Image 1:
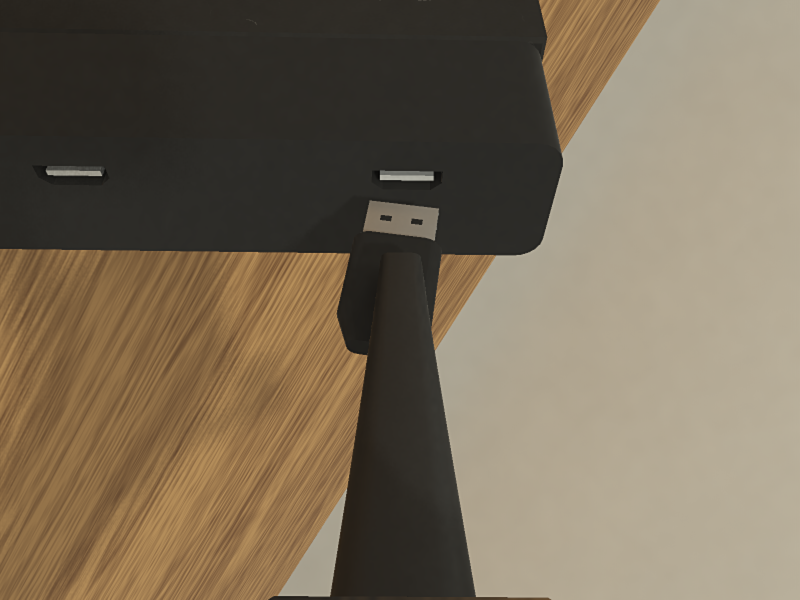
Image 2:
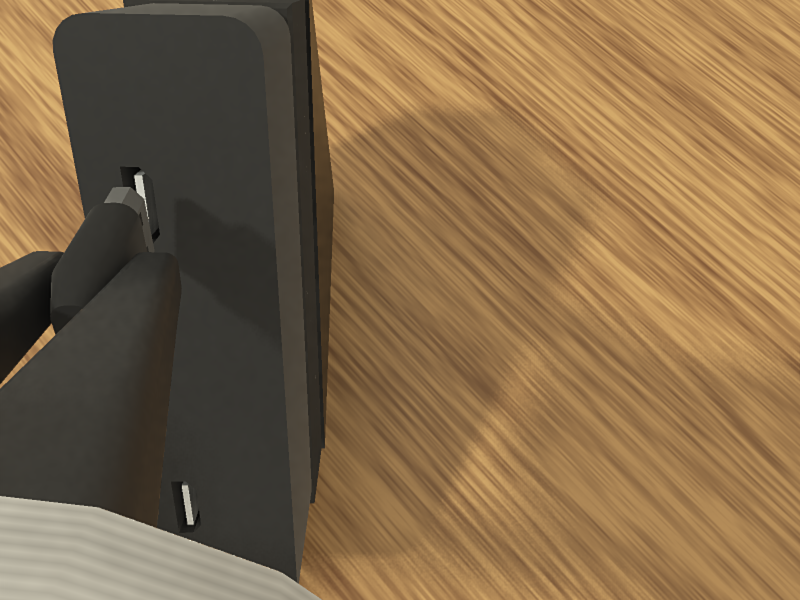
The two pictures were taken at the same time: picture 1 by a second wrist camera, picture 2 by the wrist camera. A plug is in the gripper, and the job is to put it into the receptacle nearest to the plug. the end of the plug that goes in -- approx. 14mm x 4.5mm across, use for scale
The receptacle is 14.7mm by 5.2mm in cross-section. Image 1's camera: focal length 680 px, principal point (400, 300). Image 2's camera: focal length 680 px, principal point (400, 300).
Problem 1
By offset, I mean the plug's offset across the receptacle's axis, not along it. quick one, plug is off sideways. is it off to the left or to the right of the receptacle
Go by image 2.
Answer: to the right

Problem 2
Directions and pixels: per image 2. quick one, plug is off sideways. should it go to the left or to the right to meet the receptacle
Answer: to the left

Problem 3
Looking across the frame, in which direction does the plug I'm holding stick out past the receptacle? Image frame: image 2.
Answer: To the right.

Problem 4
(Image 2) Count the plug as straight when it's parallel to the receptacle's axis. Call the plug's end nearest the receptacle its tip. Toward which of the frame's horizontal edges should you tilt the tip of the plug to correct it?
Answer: Toward the bottom edge

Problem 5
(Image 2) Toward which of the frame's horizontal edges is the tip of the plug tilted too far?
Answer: Toward the top edge

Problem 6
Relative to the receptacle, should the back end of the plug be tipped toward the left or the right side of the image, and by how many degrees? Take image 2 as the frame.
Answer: Toward the left side, 4.3 degrees

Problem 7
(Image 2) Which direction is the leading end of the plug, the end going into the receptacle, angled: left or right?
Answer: left
